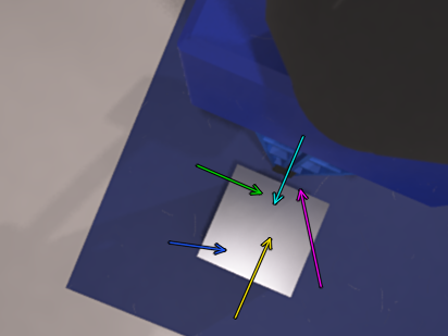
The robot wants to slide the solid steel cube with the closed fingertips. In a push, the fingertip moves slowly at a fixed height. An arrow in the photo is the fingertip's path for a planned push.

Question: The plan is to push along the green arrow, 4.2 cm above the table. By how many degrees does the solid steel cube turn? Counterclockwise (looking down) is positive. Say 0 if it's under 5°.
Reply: -27
